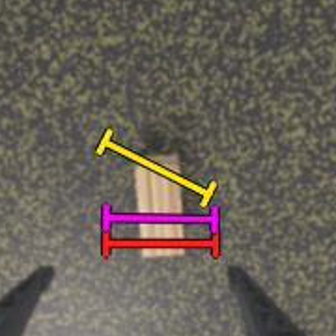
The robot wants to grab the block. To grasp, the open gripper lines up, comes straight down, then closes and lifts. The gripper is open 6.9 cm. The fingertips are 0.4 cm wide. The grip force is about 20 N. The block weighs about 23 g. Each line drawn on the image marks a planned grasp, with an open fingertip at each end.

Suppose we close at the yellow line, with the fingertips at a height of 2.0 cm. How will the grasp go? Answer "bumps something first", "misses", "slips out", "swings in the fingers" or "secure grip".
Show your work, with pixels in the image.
Open fingertips: (104, 141) and (208, 194)
Way in: clear.
The fingers overlap it by 0.9 cm from their tips.
They meet a corner or a slope.
That's too steep for friction to hold.
Answer: slips out
